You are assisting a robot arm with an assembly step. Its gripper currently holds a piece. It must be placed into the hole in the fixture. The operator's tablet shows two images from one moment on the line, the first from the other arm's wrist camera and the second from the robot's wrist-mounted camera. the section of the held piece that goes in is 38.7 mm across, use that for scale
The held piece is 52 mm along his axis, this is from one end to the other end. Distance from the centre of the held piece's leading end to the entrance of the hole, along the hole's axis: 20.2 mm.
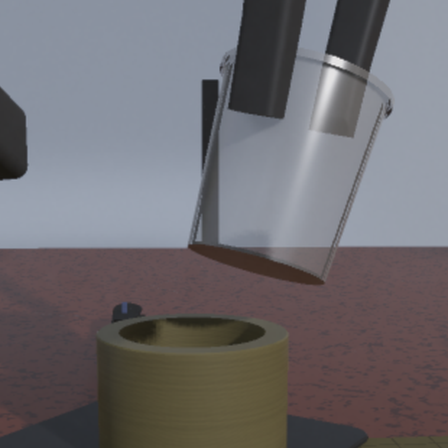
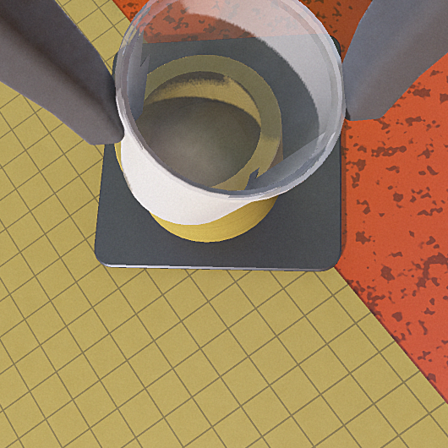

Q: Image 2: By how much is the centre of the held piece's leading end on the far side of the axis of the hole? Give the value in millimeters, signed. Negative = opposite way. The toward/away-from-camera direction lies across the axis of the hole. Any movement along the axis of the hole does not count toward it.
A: -19
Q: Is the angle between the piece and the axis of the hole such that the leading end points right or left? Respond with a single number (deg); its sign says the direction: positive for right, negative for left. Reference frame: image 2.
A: -16
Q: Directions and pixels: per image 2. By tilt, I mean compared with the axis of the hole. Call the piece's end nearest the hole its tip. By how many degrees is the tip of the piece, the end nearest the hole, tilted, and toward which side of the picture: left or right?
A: 16° to the left
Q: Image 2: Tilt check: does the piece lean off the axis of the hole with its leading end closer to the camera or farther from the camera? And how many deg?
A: 13° farther
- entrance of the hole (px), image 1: (192,331)
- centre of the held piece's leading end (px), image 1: (255,265)
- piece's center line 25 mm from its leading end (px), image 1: (280,177)
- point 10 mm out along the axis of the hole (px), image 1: (191,296)
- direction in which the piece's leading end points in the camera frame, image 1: [-0.27, 0.96, -0.03]
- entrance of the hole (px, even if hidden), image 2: (195,128)
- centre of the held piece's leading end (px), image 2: (188,158)
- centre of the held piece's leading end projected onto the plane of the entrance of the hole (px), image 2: (198,185)
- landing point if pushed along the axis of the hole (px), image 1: (254,337)
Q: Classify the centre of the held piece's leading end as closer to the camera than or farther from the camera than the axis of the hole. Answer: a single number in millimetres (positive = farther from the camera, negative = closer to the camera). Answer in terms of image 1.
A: -9
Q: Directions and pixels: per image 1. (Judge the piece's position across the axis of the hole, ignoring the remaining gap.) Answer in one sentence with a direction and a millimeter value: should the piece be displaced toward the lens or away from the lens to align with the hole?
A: It should be displaced 9 mm away from the lens.
